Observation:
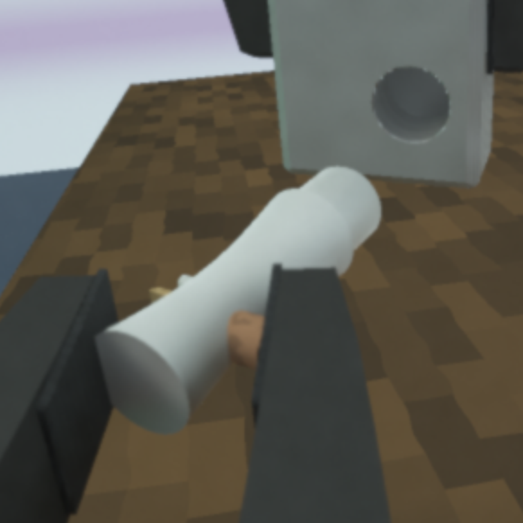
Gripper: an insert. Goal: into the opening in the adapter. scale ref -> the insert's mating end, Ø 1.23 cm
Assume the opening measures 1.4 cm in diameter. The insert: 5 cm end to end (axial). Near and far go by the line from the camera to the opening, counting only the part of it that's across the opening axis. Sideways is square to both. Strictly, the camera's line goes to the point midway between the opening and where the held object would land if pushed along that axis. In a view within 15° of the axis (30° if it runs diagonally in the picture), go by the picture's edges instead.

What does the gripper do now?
Swing the insert's back end 12 degrees right and 8 degrees closer to the camera, pivoting on its tip. Move the insert 1.0 mm right and 4.2 mm closer to the camera. Then push it straight in.
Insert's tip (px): (347, 201)
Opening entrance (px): (411, 105)
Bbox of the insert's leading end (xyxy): [315, 166, 380, 235]
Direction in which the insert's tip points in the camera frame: [0.47, -0.52, 0.71]
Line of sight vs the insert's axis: 41 degrees
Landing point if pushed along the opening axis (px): (395, 121)
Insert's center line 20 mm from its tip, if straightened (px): (309, 267)
